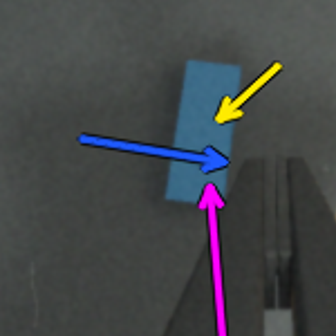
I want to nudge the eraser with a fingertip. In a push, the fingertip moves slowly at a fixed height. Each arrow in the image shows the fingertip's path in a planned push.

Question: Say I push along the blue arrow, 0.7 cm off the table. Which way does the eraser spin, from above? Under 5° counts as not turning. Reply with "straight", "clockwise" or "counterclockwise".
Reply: counterclockwise
